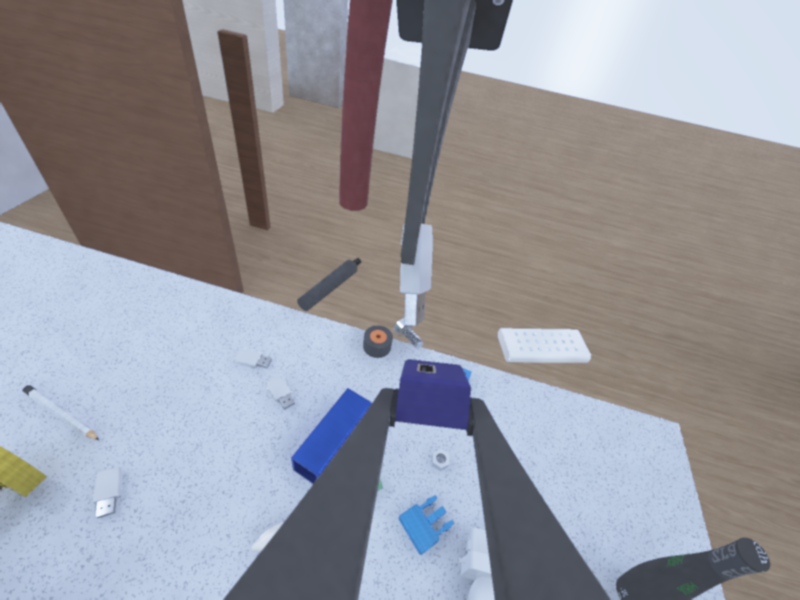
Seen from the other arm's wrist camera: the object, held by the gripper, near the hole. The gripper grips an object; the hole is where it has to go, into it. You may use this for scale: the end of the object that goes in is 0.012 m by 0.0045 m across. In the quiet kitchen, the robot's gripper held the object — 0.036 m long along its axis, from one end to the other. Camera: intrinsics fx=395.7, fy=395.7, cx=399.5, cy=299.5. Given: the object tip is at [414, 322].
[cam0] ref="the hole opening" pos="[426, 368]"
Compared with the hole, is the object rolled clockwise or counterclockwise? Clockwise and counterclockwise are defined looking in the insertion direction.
clockwise

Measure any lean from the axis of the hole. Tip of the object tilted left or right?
Right

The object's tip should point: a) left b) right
a

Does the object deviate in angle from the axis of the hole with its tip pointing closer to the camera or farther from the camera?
farther

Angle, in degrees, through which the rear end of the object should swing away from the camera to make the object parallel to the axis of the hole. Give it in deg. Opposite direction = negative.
7.1

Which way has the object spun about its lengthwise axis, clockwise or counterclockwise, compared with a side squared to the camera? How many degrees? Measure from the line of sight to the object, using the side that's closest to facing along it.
16.9 degrees clockwise

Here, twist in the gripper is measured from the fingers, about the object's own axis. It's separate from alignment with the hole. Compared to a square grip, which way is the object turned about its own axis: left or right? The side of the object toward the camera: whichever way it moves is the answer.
left
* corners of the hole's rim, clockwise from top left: [419, 364], [433, 365], [433, 372], [419, 371]
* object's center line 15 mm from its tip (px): [416, 283]
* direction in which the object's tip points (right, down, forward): [-0.03, 0.99, 0.16]

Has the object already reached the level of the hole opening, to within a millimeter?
no
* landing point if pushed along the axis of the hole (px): [410, 366]
